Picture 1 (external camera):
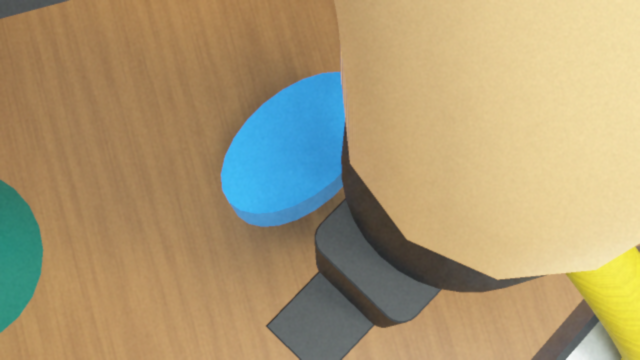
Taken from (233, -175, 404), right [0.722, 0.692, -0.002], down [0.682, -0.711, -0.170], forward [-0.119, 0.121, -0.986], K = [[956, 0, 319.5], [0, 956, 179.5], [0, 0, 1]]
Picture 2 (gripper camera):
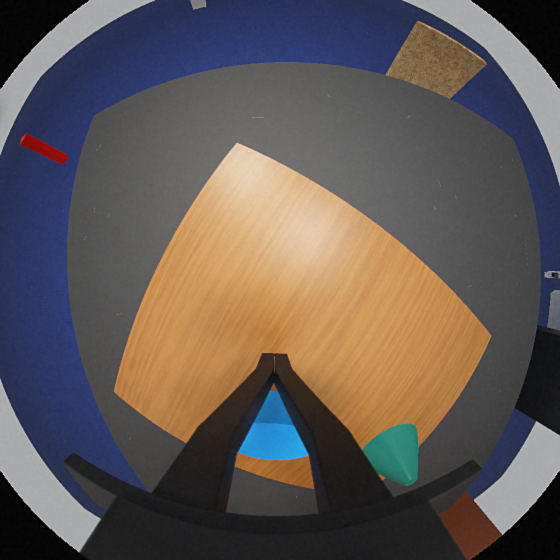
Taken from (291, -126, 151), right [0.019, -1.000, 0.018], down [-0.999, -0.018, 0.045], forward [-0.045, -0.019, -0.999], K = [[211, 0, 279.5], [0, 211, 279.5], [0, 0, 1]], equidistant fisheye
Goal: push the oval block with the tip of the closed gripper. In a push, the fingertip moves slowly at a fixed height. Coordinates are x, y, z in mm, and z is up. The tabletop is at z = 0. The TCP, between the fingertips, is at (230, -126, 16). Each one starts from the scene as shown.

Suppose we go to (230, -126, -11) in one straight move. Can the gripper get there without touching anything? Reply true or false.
false

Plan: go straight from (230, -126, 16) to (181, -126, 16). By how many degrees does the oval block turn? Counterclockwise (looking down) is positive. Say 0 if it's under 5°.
0

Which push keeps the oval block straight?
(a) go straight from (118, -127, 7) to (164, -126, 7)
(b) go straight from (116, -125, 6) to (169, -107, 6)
(a)

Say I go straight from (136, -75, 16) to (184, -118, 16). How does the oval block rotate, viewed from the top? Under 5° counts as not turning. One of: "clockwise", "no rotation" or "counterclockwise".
clockwise

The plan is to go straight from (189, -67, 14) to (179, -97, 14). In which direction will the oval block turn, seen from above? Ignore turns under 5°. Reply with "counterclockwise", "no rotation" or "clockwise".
no rotation

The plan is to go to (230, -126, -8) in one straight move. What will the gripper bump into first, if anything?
The table

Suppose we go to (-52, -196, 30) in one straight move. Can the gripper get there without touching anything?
No
